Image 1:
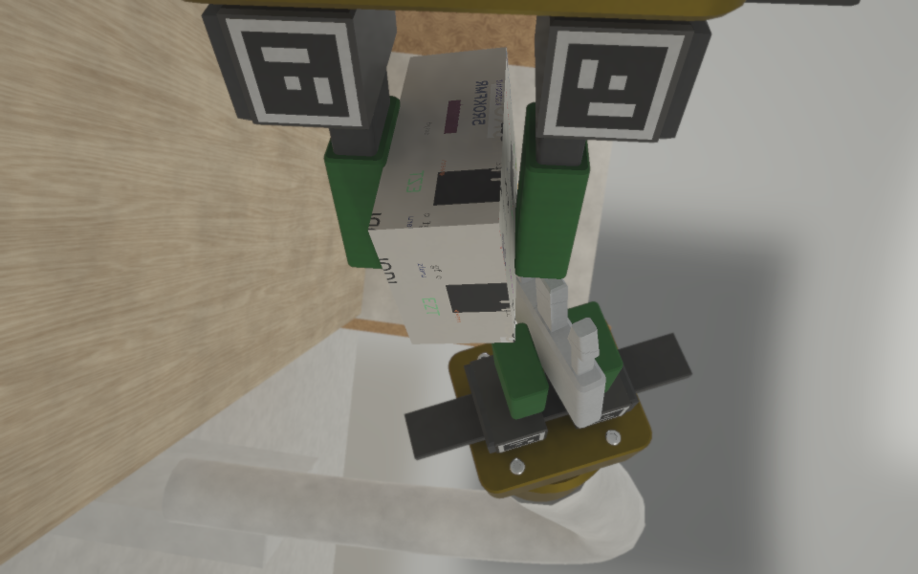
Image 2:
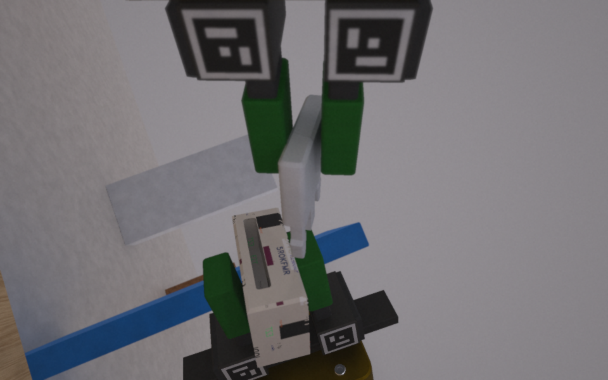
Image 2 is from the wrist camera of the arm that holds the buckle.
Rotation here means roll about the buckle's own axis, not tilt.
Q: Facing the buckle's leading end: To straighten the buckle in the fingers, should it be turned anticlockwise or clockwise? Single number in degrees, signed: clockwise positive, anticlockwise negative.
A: 8
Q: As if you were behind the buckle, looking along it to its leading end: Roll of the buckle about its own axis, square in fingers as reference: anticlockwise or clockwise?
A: Clockwise
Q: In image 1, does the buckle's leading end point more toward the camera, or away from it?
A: Toward
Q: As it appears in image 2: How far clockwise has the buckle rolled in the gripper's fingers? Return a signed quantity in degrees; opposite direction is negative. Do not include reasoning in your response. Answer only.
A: 8
